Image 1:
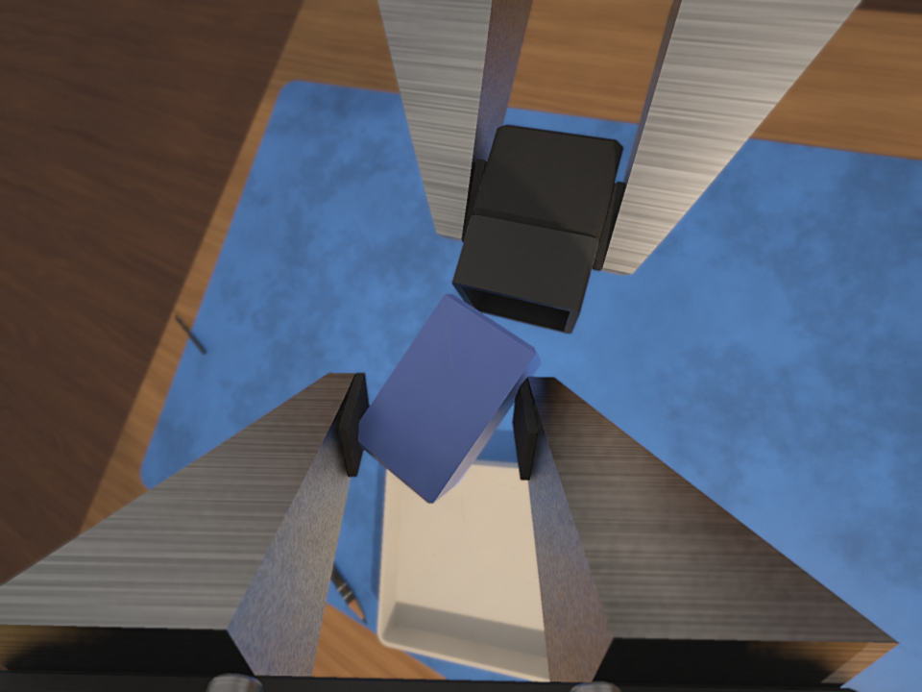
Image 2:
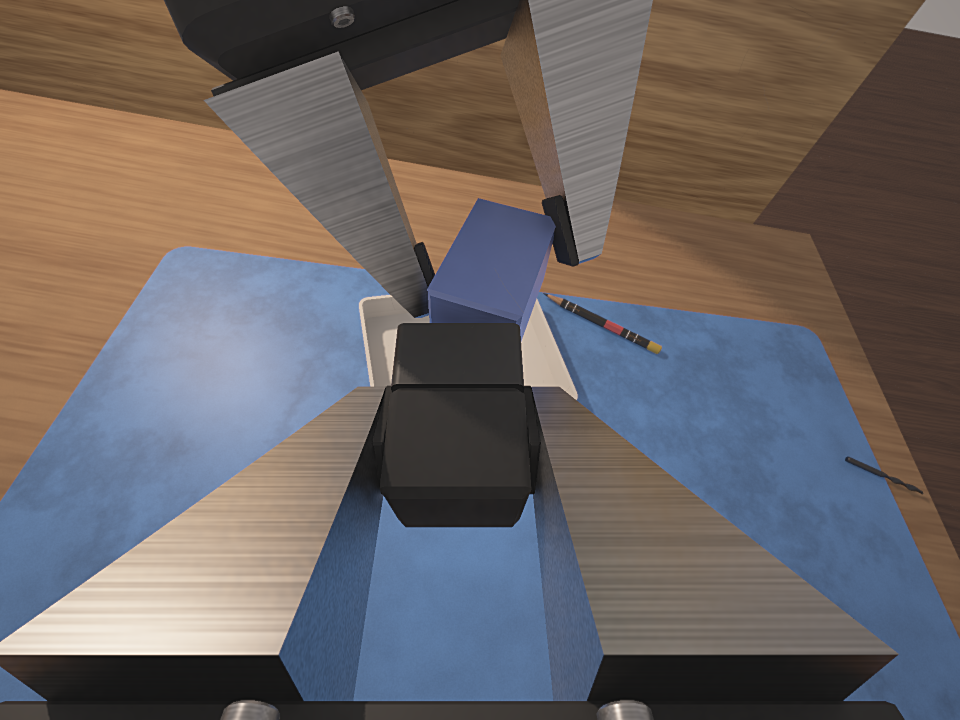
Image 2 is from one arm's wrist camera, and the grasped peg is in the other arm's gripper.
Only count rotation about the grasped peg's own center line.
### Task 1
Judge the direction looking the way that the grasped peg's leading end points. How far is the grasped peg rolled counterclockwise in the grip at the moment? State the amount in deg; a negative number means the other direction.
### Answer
17.0

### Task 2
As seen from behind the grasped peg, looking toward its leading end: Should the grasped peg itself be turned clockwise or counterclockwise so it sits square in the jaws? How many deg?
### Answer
17.0° clockwise
